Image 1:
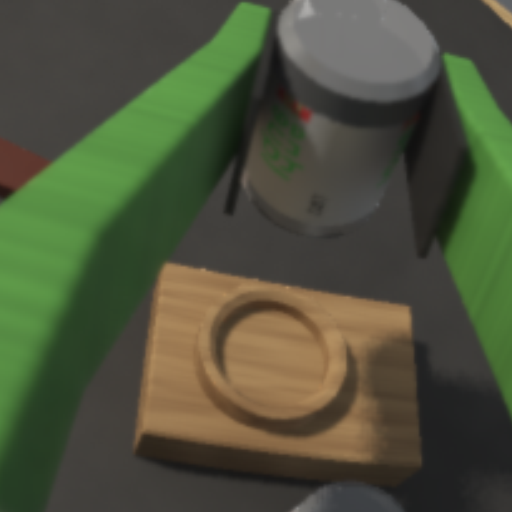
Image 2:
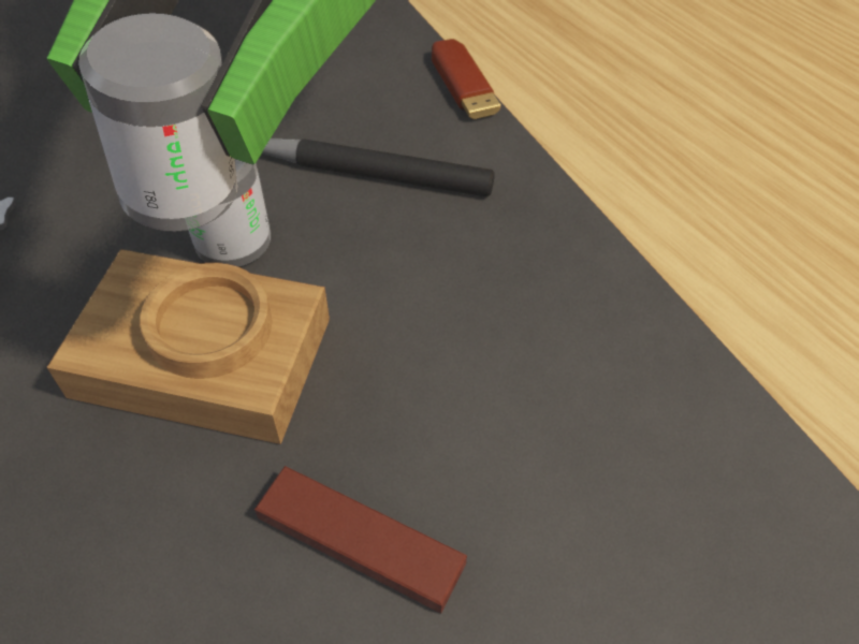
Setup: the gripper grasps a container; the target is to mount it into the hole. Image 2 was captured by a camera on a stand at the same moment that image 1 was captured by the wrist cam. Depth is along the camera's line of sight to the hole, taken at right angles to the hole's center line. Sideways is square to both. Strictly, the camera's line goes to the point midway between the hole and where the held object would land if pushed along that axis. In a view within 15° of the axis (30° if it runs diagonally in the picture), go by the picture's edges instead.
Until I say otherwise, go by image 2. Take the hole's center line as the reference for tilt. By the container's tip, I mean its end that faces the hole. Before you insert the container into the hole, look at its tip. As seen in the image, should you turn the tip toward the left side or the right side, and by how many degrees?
The right side, 4.0 degrees
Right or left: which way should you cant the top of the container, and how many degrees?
Left, 4.0 degrees
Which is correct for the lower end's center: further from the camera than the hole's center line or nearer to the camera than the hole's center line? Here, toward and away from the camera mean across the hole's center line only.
Nearer
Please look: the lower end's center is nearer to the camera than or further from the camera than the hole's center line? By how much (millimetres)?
Nearer, 11.2 mm
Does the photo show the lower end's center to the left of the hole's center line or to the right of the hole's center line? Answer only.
Right
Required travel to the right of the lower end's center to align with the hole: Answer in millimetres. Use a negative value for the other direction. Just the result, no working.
-3.6
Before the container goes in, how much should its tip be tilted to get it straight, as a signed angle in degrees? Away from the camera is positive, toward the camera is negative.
-3.5°
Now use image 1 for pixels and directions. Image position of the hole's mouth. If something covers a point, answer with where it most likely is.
[275, 347]
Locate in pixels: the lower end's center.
[309, 186]
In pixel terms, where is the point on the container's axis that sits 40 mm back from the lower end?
[361, 39]
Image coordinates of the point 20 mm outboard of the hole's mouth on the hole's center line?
[298, 311]
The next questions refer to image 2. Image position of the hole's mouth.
[204, 309]
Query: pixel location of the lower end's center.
[179, 193]
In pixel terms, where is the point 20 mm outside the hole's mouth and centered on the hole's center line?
[189, 266]
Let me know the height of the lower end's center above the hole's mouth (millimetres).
57.3 mm
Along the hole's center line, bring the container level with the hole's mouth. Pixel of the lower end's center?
[224, 333]
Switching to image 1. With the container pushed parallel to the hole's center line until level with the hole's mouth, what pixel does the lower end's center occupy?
[240, 317]
